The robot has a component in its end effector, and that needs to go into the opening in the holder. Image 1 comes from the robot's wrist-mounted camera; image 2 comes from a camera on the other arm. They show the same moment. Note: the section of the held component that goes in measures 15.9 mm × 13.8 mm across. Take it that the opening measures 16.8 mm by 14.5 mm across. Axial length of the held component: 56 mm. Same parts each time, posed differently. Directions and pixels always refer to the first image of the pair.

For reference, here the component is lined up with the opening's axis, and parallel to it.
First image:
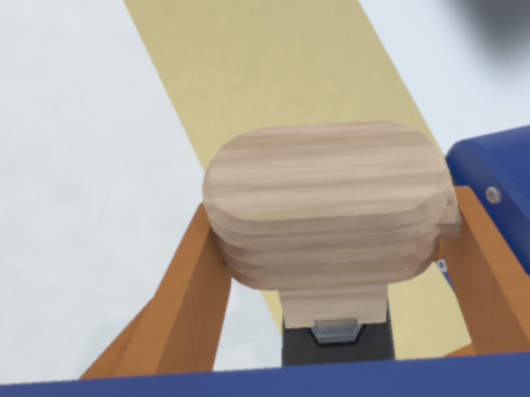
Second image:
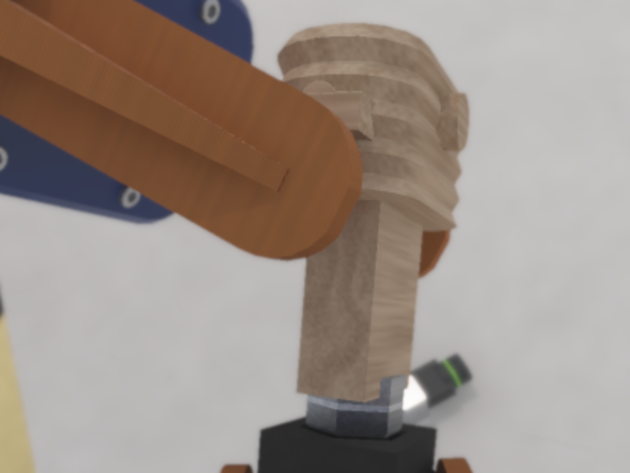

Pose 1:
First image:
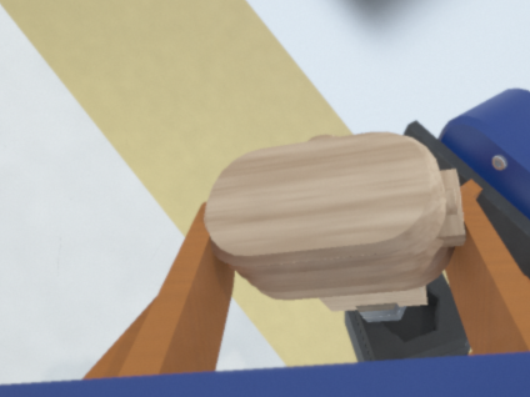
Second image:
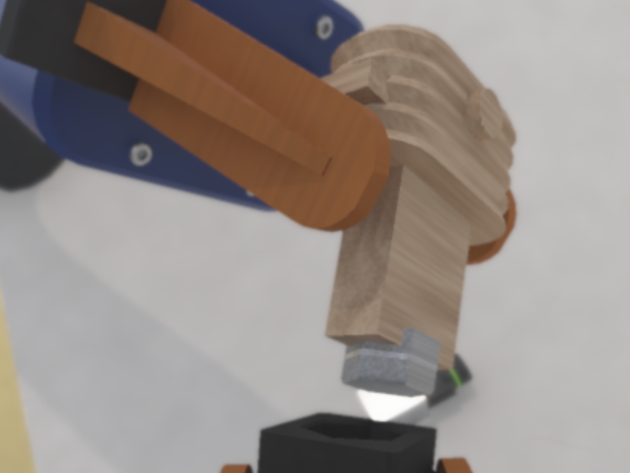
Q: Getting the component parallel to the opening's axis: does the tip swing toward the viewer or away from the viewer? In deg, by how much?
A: toward, 10°
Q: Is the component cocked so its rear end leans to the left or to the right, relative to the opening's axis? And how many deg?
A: left, 14°
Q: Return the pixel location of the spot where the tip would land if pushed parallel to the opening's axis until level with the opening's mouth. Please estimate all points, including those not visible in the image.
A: [382, 303]
